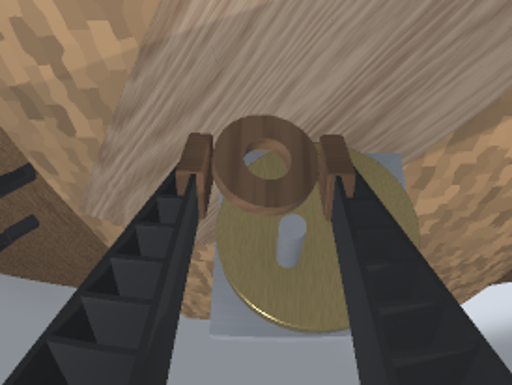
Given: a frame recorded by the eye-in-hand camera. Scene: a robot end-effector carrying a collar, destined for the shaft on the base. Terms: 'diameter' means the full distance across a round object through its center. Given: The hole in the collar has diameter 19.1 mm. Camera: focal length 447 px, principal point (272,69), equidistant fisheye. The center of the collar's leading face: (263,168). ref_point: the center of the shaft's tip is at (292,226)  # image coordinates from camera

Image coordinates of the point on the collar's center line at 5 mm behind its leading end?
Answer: (266,162)
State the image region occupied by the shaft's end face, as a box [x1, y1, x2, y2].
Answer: [279, 214, 306, 239]
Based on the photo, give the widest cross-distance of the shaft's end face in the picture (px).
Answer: 28 px
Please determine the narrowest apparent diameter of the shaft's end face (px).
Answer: 25 px
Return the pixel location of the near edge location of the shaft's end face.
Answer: (292,239)
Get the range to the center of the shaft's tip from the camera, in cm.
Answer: 24.1 cm
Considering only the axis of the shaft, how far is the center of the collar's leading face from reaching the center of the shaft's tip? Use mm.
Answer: Hard to tell at this size: about 50 to 75 mm. A closer look would help.
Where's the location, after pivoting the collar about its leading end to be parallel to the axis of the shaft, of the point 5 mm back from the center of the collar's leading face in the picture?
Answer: (263,162)
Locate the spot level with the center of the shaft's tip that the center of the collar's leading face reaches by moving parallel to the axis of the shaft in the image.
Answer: (263,225)
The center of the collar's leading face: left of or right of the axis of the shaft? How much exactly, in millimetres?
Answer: left, 15.4 mm
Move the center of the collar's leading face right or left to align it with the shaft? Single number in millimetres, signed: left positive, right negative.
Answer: -15.4
